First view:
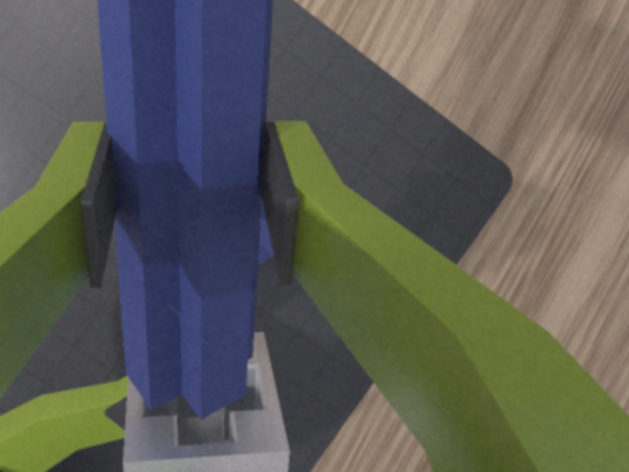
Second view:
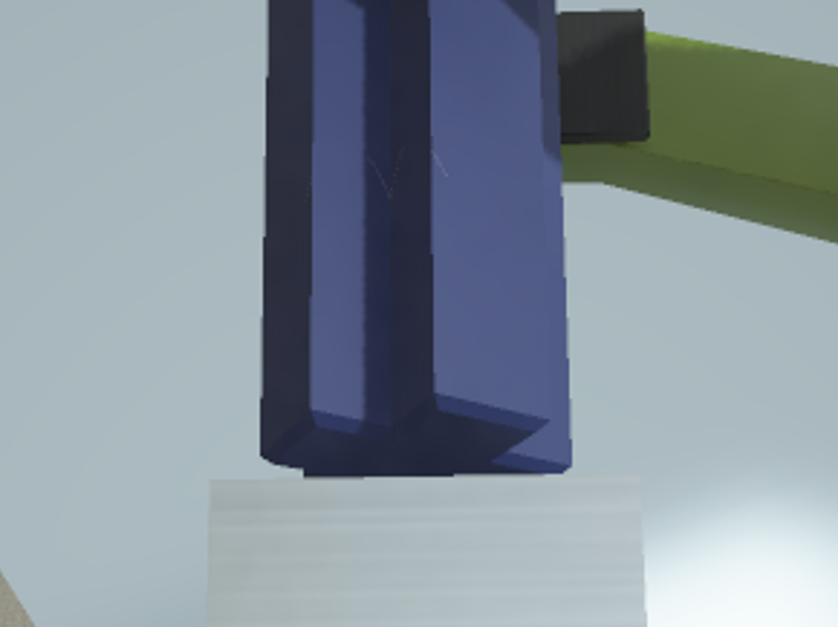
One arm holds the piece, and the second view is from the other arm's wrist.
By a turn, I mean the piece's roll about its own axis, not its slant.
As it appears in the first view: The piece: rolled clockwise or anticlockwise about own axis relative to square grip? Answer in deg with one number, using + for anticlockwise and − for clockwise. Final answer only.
32
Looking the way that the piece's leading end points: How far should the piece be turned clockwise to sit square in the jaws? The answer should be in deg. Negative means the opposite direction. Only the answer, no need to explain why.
32
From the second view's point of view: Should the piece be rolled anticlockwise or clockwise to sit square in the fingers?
Anticlockwise
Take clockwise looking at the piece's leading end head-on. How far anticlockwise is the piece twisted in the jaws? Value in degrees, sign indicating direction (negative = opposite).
-32
